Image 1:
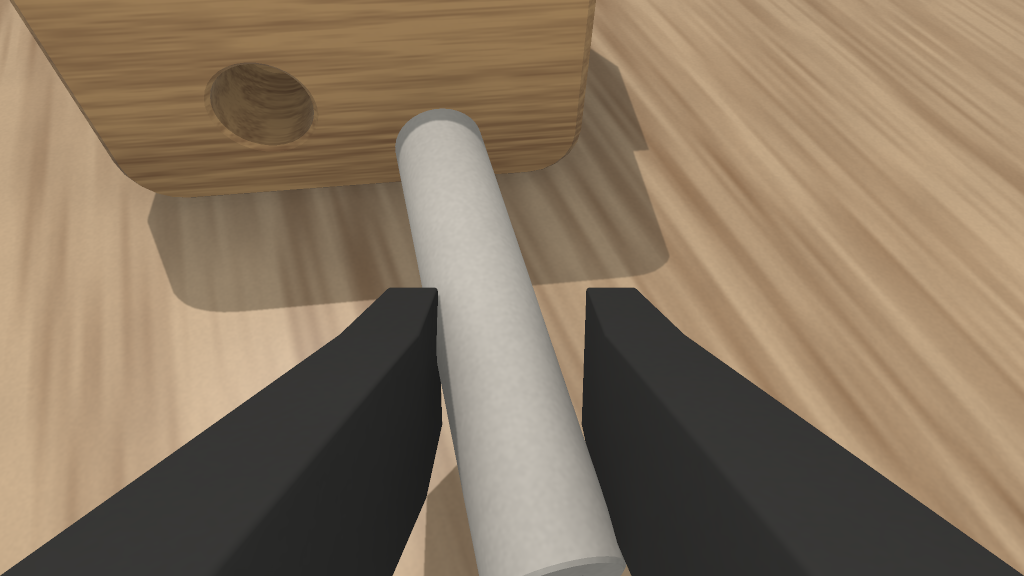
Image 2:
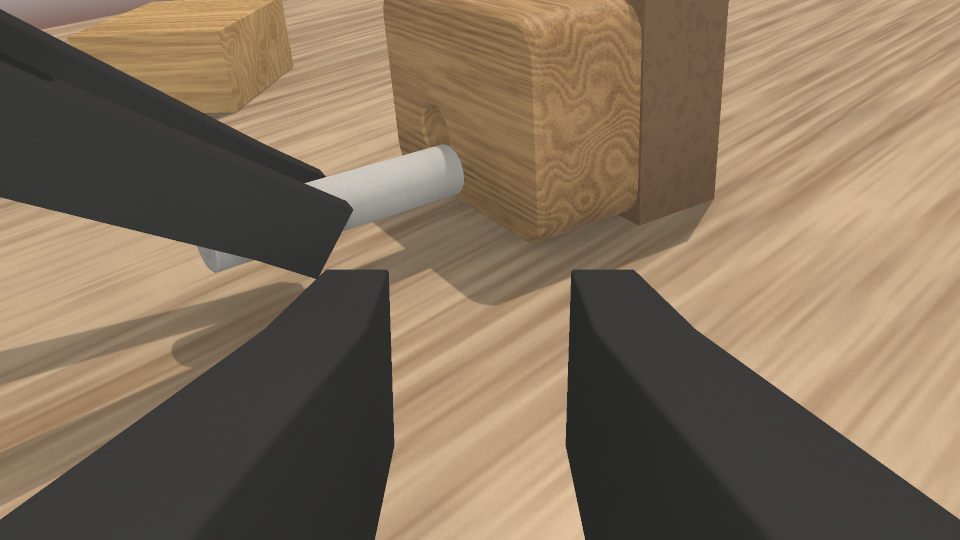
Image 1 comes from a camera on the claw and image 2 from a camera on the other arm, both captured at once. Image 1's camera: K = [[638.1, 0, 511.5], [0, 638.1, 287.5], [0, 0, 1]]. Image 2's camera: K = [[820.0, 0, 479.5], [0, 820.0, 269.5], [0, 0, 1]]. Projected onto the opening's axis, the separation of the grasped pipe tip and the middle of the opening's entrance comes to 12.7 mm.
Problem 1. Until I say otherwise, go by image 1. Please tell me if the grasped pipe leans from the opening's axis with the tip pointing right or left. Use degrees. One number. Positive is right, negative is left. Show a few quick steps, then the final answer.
Tip at x=439, y=146
50 mm back along its center line: x=503, y=387
If it were straight, that would be at x=457, y=401
The difference has a component of 41.3 px right
At about 7.63 px/mm, that's 41.3 / 7.63 = 5.4 mm
Its tail end leans asin(5.4 / 50) = 6° that way, so its tip points left
Answer: -6
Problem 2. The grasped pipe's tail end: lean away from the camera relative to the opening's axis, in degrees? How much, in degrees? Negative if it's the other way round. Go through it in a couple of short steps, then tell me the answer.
Tip at x=439, y=146
50 mm back along its center line: x=503, y=387
If it were straight, that would be at x=457, y=401
The difference has a component of 12.6 px towards the camera
At about 4.09 px/mm, that's 12.6 / 4.09 = 3.1 mm
Its tail end leans asin(3.1 / 50) = 4° that way, so its tip points away from the camera
Answer: -4
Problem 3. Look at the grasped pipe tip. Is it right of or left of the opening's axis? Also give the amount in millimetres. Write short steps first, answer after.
Tip at x=439, y=146, opening at x=262, y=110
Gap along the axis ≈ 12.7 mm
Pushed straight in, it lands at x=435, y=101
Its miss has a component of 172.9 px right
Scale that way ≈ 5.6 px/mm
Offset = 172.9 / 5.6 = 30.9 mm
Answer: right, 30.9 mm
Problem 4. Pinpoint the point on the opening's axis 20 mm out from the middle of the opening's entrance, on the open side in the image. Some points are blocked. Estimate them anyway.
x=248, y=186
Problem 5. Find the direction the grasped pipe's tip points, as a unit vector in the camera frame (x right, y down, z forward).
[-0.23, -0.75, 0.61]
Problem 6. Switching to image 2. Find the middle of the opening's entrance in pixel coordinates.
x=434, y=131
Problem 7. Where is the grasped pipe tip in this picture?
x=448, y=169
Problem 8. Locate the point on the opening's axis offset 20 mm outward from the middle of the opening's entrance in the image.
x=380, y=145
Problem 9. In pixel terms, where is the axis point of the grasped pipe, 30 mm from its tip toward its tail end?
x=360, y=196
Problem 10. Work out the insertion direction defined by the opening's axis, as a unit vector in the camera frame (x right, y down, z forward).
[0.85, -0.30, 0.43]
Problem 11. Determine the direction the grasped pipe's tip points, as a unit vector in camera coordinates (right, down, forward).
[0.79, -0.31, 0.53]
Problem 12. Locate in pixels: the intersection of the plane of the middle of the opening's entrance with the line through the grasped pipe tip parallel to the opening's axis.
x=484, y=159
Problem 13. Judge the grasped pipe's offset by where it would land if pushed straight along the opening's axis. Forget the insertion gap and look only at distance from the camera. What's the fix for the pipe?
Move it away from the camera.
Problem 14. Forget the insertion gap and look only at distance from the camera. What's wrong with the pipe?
Too close to the camera.
